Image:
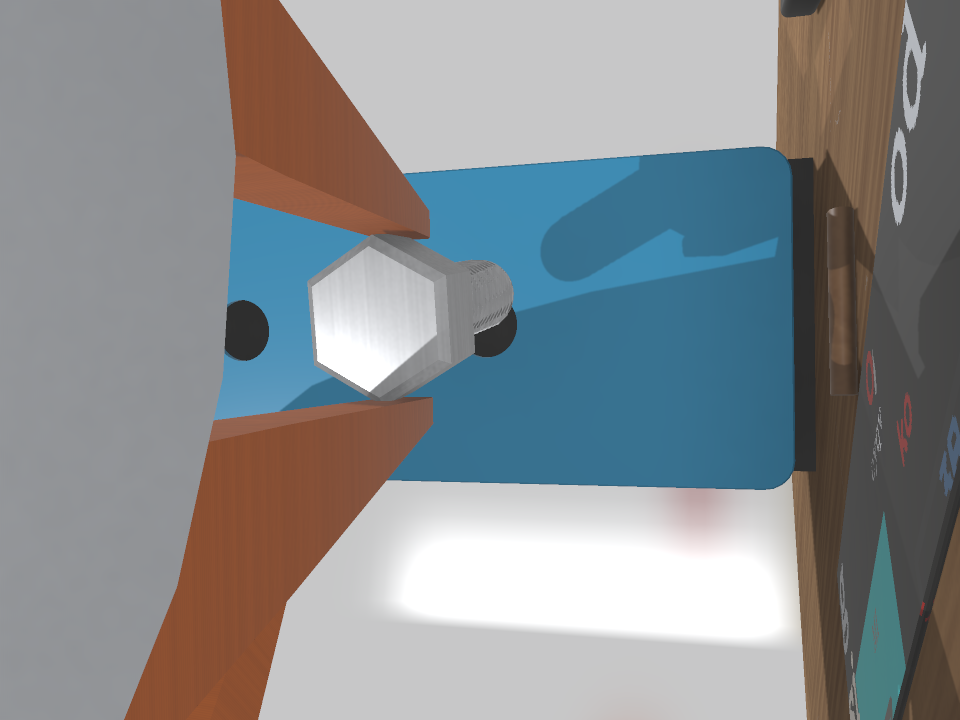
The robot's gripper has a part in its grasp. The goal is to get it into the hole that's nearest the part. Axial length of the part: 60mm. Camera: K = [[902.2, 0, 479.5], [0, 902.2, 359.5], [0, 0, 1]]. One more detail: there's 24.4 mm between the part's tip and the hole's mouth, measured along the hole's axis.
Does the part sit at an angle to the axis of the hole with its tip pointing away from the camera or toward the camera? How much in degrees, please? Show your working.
If it were straight, the part would be seen about 16° from end-on
It's seen about 18° from end-on
Its back end leans 18 - 16 = 2° away from the camera, so its tip points toward the camera
Answer: Toward, 2°
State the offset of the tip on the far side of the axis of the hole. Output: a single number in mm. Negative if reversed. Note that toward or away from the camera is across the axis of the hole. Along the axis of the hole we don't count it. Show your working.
Tip at (481, 293), hole at (484, 324)
Gap along the axis ≈ 24.4 mm
Pushed straight in, it lands at (508, 294)
Its miss has a component of 24.6 px toward the camera
Scale that way ≈ 3.79 px/mm
Offset = 24.6 / 3.79 = 6.5 mm
Answer: -6.5
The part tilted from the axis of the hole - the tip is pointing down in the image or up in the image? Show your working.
Tip at (481, 293)
50 mm back along its center line: (397, 316)
If it were straight, that would be at (402, 292)
The difference has a component of 24.1 px down in the image
At about 5.73 px/mm, that's 24.1 / 5.73 = 4.2 mm
Its back end leans asin(4.2 / 50) = 5° that way, so its tip points up in the image
Answer: Up
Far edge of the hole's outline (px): (453, 325)
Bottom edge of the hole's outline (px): (486, 357)
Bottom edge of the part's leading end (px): (483, 325)
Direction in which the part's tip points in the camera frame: [0.30, -0.15, 0.94]
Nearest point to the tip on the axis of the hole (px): (456, 327)
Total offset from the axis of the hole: 9.9 mm
